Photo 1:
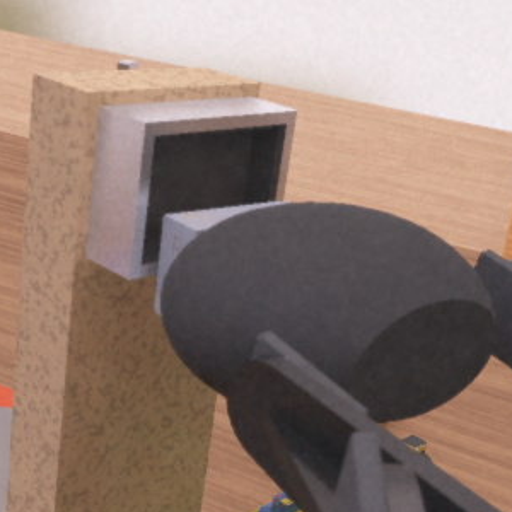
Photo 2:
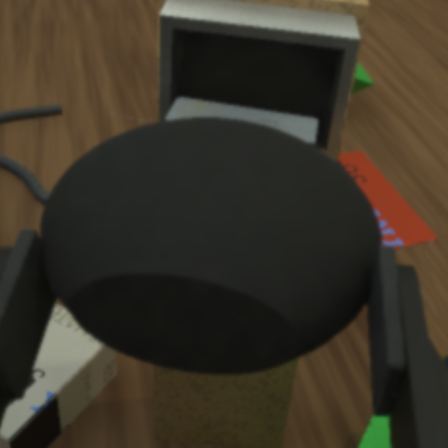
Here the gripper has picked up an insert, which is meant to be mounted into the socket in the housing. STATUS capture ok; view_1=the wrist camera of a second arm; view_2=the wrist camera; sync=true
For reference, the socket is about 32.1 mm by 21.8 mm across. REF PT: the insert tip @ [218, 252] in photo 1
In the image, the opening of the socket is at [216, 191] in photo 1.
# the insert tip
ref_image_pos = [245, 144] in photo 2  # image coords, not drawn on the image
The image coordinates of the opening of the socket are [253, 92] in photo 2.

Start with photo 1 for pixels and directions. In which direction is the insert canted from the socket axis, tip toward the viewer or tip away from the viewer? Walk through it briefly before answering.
If it were straight, the insert would be seen about 50° from end-on
It's seen about 44° from end-on
Its back end leans 50 - 44 = 6° toward the viewer, so its tip points away from the viewer
Final answer: away
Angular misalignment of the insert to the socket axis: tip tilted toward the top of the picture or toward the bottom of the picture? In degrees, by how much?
up, 2°
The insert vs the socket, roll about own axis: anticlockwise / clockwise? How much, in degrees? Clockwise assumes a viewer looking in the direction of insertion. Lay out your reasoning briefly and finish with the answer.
Across its tip, its midline runs from [212, 296] to [223, 207]
Matched to the socket, that would run from [212, 296] to [223, 207]
So it's rolled about 0°
Final answer: 0°
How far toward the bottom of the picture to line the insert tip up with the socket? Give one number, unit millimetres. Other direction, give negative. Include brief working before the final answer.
Tip at [218, 252], socket at [216, 191]
Gap along the axis ≈ 3.1 mm
Pushed straight in, it lands at [206, 247]
Its miss has a component of 55.1 px toward the bottom of the picture
Scale that way ≈ 5.32 px/mm
Offset = 55.1 / 5.32 = 10.4 mm
Final answer: -10.4
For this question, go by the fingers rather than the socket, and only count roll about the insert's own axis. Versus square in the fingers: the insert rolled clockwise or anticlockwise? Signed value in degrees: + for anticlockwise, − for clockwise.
-5
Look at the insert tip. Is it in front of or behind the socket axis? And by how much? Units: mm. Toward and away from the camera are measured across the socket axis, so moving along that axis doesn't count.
behind, 3.6 mm
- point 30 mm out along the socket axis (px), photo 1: [340, 240]
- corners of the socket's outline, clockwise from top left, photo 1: [158, 141], [282, 128], [266, 235], [145, 259]
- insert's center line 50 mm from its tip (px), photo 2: [186, 320]
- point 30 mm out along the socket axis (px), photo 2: [243, 174]
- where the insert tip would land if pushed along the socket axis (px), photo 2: [246, 136]
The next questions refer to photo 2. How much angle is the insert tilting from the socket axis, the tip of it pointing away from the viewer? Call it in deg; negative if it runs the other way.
0
